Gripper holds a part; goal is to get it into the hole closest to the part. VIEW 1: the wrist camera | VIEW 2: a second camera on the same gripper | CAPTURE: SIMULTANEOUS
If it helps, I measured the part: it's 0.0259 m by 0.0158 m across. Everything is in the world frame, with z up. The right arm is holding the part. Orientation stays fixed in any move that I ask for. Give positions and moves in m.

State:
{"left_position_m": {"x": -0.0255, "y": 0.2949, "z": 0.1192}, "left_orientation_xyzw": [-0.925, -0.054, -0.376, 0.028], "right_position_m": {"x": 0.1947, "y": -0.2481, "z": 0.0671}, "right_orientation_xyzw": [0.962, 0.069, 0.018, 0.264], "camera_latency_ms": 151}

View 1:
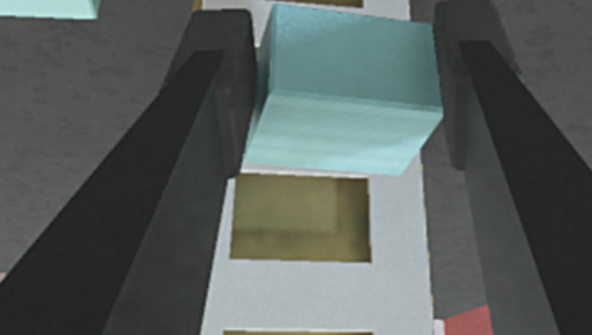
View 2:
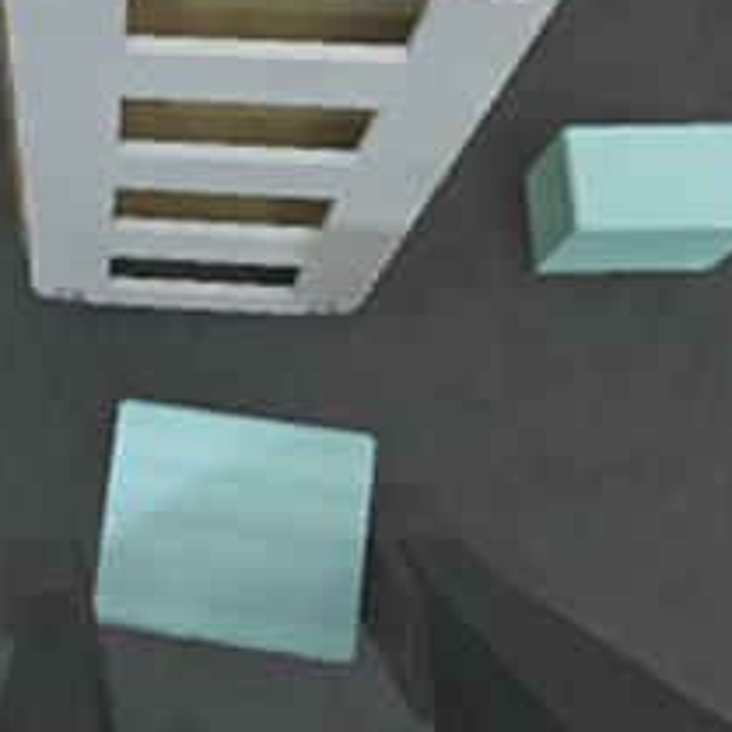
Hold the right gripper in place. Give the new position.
{"x": 0.1947, "y": -0.2481, "z": 0.0671}
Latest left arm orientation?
[-0.925, -0.054, -0.376, 0.028]
